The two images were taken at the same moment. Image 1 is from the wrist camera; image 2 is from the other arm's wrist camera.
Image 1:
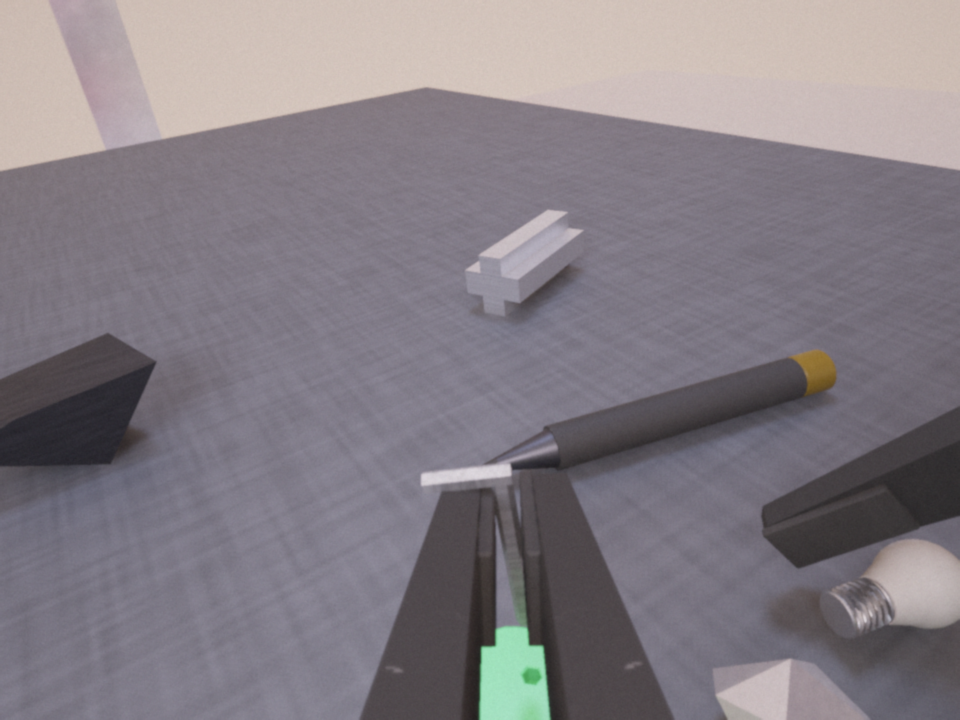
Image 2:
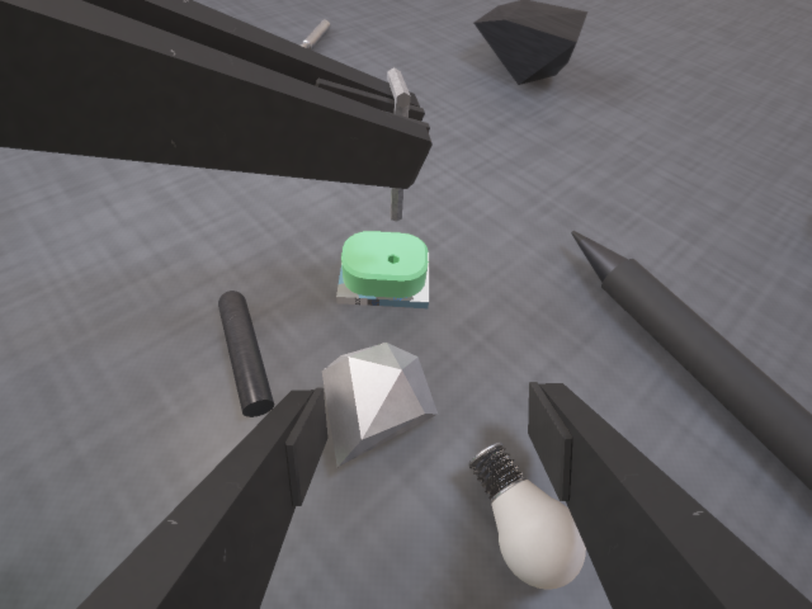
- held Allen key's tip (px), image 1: (526, 619)
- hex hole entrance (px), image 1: (531, 675)
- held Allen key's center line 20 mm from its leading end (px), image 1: (514, 553)
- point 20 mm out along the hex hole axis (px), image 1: (526, 618)
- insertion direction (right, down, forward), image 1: [0.10, 0.85, 0.51]
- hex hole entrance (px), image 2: (393, 258)
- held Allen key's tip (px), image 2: (395, 218)
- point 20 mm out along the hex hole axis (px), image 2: (396, 217)
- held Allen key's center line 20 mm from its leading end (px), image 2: (398, 165)
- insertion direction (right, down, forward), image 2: [-0.07, 0.62, 0.79]
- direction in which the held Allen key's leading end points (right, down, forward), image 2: [-0.06, 0.66, 0.75]
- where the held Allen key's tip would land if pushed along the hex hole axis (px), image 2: (393, 258)
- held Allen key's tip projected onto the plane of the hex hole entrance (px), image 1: (531, 675)

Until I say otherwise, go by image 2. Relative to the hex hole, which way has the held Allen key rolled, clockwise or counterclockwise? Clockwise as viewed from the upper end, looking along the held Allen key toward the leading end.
counterclockwise

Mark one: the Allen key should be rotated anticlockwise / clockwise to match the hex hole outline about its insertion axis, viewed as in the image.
clockwise

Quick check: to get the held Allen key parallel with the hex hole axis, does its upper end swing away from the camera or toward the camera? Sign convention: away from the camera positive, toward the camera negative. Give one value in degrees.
-3

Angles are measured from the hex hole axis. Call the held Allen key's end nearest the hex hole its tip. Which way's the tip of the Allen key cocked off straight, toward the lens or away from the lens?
Toward

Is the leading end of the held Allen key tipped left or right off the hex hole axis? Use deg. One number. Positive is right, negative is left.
0
